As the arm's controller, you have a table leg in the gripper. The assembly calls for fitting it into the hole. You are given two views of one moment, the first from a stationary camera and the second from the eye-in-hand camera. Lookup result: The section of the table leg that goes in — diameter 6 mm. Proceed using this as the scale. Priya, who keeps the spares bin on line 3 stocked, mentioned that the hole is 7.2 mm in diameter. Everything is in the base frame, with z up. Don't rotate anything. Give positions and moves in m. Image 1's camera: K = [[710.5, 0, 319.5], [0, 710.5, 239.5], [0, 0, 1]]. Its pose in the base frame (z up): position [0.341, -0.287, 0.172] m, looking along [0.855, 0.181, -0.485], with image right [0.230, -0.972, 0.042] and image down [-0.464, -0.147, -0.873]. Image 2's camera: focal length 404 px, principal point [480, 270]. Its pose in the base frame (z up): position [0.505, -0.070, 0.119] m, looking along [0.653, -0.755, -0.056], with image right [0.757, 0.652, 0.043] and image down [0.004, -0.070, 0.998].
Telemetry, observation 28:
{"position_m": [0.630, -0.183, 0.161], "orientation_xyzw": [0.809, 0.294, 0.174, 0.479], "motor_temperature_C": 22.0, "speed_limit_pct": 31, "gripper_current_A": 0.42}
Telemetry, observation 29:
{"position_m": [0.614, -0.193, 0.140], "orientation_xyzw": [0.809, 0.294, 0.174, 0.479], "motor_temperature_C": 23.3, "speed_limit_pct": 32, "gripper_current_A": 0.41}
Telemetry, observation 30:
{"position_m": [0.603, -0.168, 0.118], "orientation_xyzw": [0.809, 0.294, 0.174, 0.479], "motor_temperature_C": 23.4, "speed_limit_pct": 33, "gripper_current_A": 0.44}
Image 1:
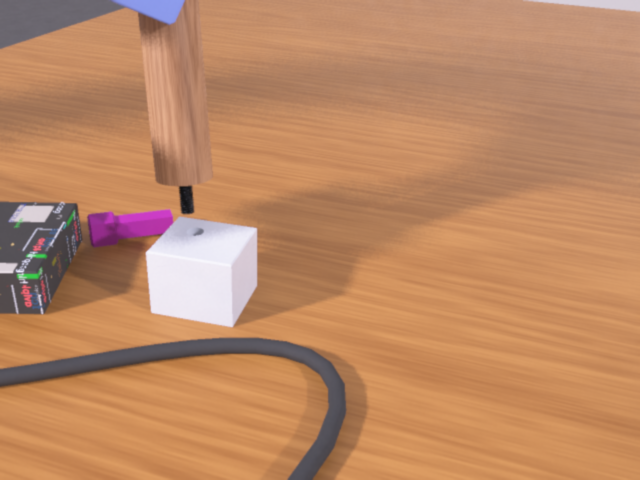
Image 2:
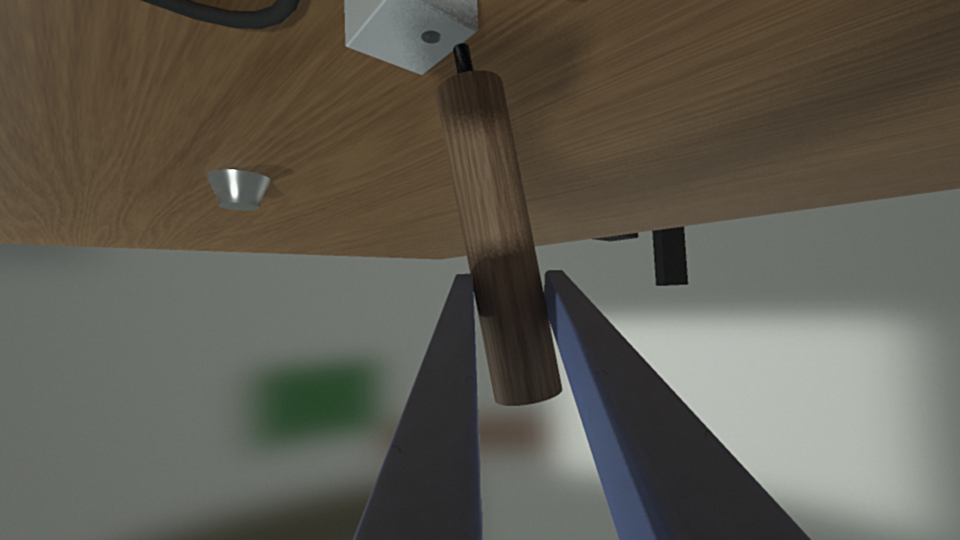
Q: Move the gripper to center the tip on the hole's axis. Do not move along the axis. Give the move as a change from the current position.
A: [-0.008, -0.006, 0.000]
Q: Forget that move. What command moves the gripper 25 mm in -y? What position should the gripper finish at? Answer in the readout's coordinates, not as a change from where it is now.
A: [0.603, -0.193, 0.118]
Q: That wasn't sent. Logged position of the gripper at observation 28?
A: [0.630, -0.183, 0.161]
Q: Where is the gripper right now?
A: [0.603, -0.168, 0.118]
